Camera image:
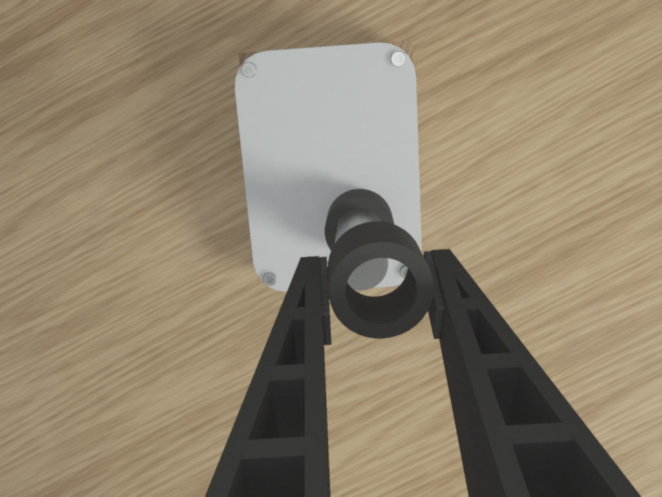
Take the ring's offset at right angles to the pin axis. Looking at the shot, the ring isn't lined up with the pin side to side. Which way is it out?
Right

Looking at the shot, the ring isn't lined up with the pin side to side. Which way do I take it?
Left

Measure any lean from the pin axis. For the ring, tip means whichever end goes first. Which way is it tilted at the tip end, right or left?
left

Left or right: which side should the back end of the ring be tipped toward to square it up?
Left

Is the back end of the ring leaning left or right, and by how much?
Right, 3°

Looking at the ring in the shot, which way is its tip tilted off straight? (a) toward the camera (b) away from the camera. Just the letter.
a

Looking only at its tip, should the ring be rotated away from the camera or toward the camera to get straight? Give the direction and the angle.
Away from the camera, 4°

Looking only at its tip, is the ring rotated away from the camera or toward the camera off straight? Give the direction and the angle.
Toward the camera, 4°

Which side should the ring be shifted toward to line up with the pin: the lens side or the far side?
the far side
